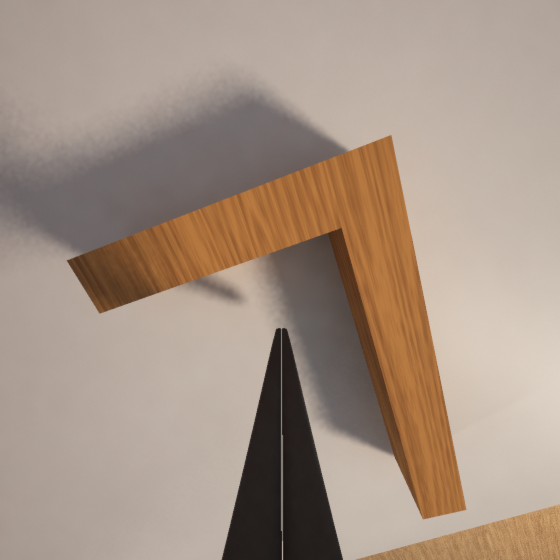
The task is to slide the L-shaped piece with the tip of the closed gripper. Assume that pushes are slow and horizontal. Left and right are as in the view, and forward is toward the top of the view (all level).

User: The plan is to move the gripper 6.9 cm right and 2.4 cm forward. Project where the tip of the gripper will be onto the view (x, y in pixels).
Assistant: (446, 282)

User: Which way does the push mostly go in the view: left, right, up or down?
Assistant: right

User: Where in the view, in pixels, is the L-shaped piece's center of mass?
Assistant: (336, 316)

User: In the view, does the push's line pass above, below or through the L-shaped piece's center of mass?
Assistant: Through it

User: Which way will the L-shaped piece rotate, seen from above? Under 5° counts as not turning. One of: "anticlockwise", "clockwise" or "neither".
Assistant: neither

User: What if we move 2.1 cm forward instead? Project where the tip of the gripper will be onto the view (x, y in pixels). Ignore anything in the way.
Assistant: (281, 289)

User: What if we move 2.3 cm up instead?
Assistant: (281, 366)

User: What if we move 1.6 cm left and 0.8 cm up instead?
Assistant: (243, 342)

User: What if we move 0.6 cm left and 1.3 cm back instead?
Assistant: (267, 358)

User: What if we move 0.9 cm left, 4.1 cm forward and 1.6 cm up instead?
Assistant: (256, 247)
